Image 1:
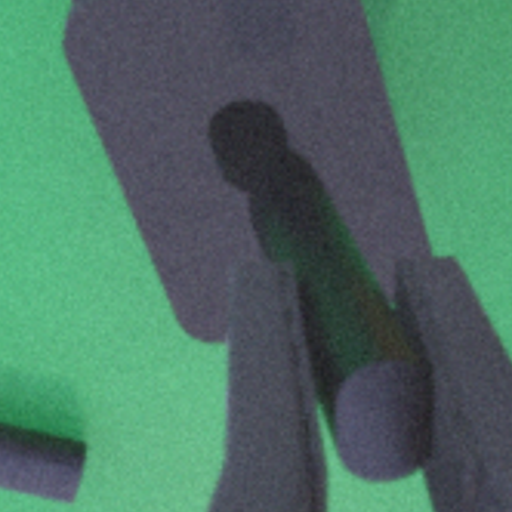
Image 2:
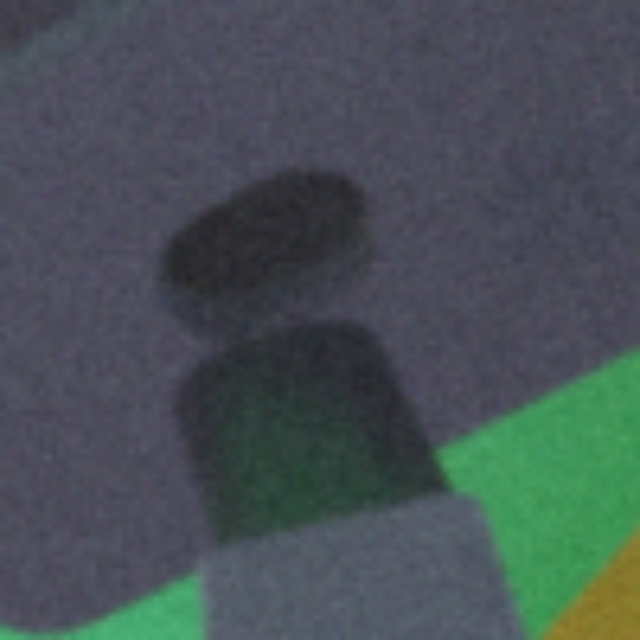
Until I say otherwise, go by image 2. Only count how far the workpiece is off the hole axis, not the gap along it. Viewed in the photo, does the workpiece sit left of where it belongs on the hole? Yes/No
Yes
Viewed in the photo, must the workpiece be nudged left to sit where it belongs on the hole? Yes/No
No
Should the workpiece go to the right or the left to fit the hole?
It should go to the right.
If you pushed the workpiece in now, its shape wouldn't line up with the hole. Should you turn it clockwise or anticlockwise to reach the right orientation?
Turn it anticlockwise.
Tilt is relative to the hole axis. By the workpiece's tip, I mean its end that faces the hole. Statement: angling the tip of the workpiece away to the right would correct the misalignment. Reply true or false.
true
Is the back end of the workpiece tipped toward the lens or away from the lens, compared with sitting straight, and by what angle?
Away from the lens, 5°
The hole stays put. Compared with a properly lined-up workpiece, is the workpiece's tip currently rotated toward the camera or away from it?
The tip is rotated 5° toward the camera.
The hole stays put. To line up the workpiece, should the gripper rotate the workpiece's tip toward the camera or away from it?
Rotate the tip 5° away from the camera.
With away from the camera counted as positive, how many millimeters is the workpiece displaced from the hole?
3 mm
